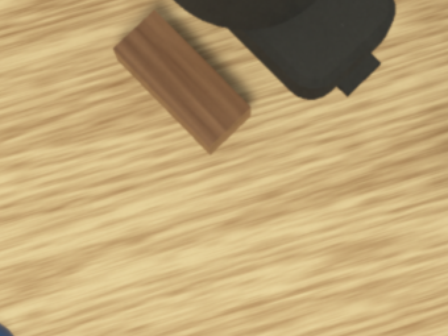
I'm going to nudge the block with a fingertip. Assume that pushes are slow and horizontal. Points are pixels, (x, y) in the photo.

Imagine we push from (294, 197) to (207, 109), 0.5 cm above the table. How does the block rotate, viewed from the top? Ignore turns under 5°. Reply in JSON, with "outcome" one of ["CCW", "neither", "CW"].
{"outcome": "neither"}
